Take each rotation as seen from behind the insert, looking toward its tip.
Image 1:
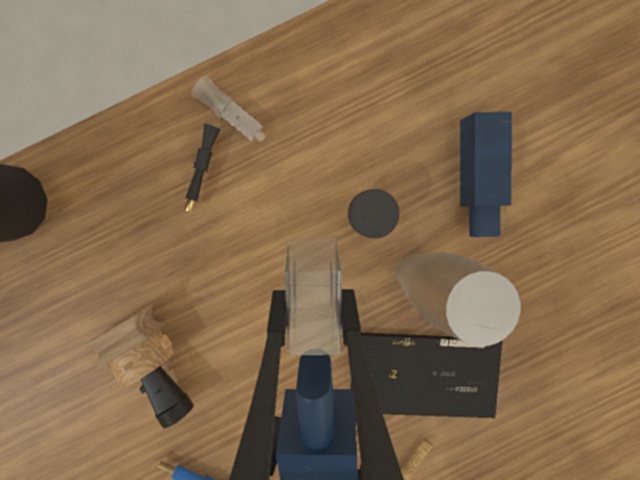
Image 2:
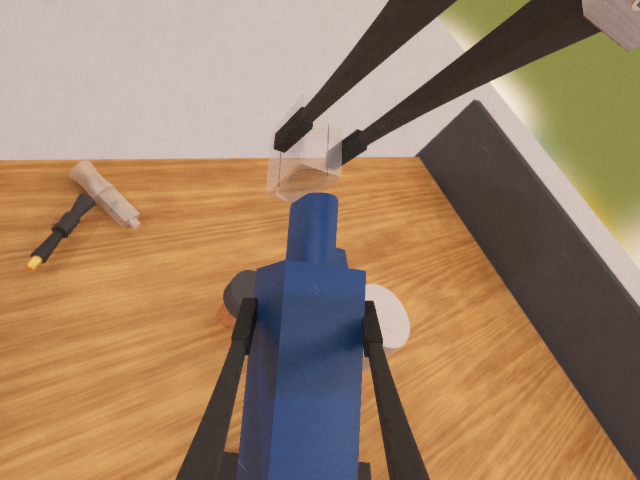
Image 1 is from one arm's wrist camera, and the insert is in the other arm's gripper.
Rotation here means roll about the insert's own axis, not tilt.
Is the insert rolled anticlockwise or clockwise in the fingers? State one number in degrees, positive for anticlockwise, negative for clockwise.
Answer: -25
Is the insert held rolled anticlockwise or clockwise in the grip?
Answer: clockwise
